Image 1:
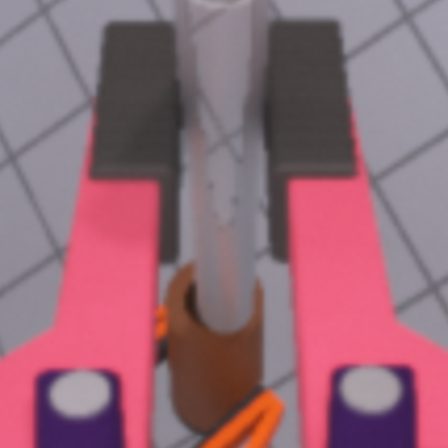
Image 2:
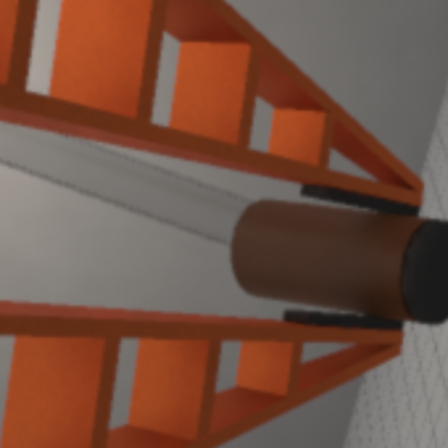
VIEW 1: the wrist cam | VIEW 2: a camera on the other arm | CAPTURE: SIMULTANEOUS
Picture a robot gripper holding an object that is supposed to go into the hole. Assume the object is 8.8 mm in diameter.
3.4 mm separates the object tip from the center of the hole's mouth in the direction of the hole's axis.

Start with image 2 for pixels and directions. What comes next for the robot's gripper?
Swing the object's rear end 11° down in the image and 11° away from the camera, pivoting on its tip. Shift the object 3.1 mm down in the image and 0.5 mm away from the camera. Then slide it straight in.
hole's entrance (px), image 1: [214, 300]
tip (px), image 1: [225, 304]
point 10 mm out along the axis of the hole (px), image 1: [213, 269]
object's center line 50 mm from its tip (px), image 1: [224, 221]
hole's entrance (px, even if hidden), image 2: [264, 248]
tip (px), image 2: [248, 226]
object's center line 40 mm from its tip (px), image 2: [42, 152]
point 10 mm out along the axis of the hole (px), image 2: [215, 241]
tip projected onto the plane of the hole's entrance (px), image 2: [265, 229]
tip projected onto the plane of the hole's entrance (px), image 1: [225, 315]
